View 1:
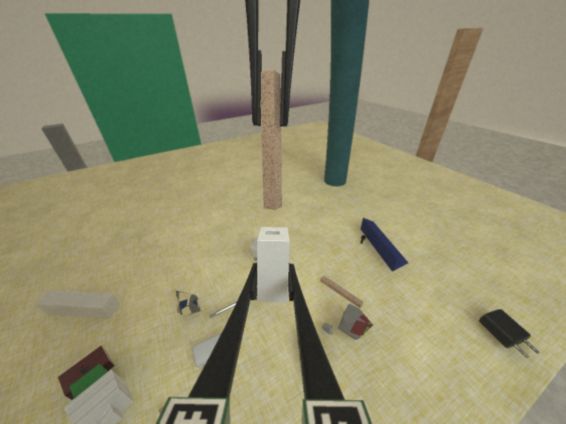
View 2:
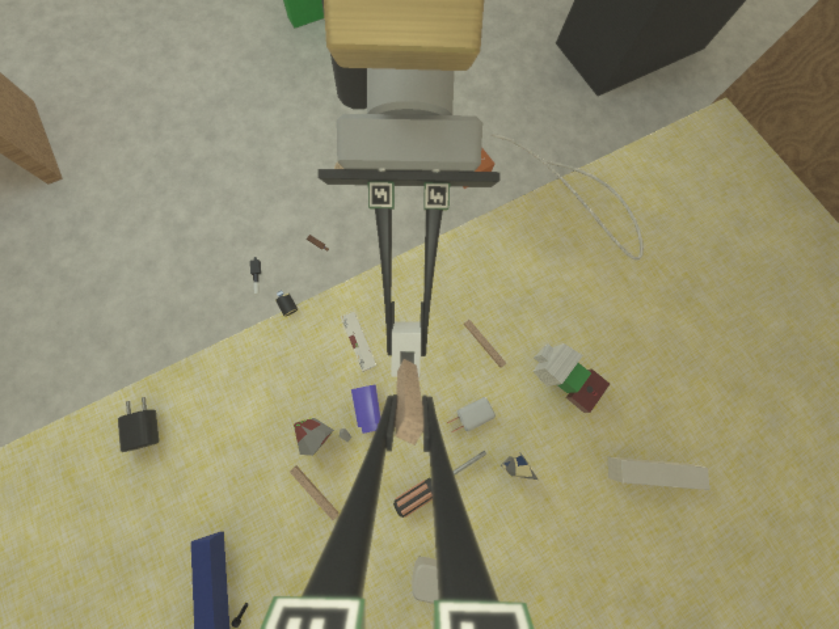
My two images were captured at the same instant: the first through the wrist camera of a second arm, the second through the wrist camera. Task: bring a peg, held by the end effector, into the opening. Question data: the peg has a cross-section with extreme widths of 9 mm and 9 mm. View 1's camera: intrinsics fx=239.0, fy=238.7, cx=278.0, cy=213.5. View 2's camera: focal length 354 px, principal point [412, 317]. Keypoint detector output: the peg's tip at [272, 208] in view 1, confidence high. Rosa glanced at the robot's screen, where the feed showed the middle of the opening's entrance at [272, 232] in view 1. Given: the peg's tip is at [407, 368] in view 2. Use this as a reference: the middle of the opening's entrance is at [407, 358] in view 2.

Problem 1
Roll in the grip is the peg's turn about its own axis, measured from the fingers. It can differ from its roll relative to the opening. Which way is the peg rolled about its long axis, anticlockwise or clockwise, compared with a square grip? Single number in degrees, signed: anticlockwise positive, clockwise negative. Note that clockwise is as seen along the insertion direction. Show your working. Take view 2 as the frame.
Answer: Across its leading end, its midline runs from [400, 364] to [413, 371]
Square in the fingers, that would run from [399, 368] to [414, 368]
So it's rolled about 27° clockwise
Answer: -27
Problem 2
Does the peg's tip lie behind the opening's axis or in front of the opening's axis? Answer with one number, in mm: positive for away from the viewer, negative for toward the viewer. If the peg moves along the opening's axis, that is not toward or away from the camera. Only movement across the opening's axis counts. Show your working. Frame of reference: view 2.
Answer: View 2: leading end at [407, 368], opening at [407, 358]
View 1: leading end at [272, 208], opening at [272, 232]
Let g be the gap along the axis, d the offset away from view 2's camera, and s the offset to the right in view 2
s ≈ 0.1 mm
In view 2 it looks 5.9 mm out along the axis: 0.28 g + 0.96 d = 5.9
In view 1 it looks 15.9 mm out along the axis: 0.96 g + 0.29 d + 0.02 s = 15.9
Solving: g = 16.1 mm, d = 1.4 mm
Answer: 1.4
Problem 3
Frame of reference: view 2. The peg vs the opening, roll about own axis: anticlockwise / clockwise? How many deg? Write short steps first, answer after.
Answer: Across its leading end, its midline runs from [400, 364] to [413, 371]
Matched to the opening, that would run from [399, 368] to [414, 368]
So it's rolled about 27° clockwise
Answer: clockwise, 27°
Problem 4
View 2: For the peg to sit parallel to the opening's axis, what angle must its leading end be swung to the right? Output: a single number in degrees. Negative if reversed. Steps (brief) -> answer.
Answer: Leading end at [407, 368]
50 mm back along its center line: [408, 400]
If it were straight, that would be at [404, 400]
The difference has a component of 3.7 px to the right
At about 2.08 px/mm, that's 3.7 / 2.08 = 1.8 mm
Its back end leans asin(1.8 / 50) = 2° that way, so its leading end points to the left
Answer: 2
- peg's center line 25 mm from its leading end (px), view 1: [272, 169]
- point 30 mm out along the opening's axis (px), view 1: [273, 187]
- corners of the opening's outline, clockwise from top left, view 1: [265, 230], [279, 230], [279, 234], [265, 234]
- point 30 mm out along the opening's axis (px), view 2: [406, 373]
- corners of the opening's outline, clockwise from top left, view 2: [400, 351], [414, 351], [414, 365], [400, 365]
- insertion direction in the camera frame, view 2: [0.00, -0.17, 0.99]
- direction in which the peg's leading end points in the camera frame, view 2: [-0.03, -0.17, 0.98]
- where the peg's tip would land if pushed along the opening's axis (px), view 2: [407, 360]
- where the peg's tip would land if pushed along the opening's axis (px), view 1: [272, 231]
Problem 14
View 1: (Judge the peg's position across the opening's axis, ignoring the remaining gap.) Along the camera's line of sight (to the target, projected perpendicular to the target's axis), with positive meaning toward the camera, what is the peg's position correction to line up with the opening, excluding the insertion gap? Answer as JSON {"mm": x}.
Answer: {"mm": 1.4}
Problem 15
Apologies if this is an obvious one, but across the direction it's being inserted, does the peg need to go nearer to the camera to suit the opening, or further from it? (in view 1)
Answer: nearer
